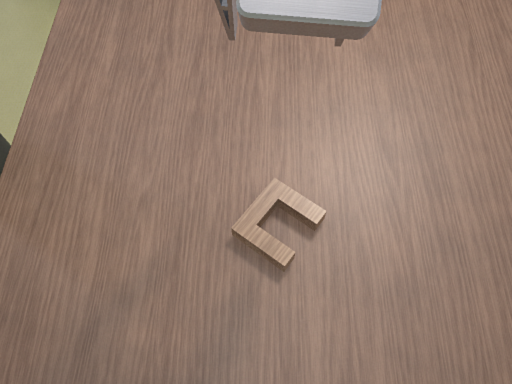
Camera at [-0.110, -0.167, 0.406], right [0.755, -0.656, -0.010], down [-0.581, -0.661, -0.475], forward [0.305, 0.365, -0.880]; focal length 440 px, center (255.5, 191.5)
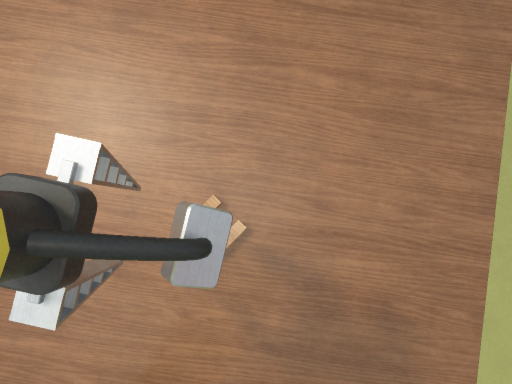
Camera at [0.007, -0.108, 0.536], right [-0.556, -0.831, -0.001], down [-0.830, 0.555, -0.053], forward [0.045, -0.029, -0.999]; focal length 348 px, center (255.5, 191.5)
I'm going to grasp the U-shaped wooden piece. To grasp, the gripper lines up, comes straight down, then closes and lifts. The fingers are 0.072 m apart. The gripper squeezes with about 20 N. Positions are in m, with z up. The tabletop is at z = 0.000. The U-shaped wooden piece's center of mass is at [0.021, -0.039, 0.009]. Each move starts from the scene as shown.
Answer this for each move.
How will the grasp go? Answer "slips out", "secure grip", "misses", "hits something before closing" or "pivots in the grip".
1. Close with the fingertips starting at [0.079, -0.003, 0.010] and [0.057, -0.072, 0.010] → hits something before closing
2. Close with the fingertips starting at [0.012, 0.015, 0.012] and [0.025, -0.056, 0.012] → secure grip
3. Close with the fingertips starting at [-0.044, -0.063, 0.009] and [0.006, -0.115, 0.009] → misses
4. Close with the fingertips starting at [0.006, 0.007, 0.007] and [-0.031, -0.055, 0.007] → slips out
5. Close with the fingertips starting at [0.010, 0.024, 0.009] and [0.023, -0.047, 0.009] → secure grip
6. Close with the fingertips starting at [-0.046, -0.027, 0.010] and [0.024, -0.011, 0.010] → hits something before closing
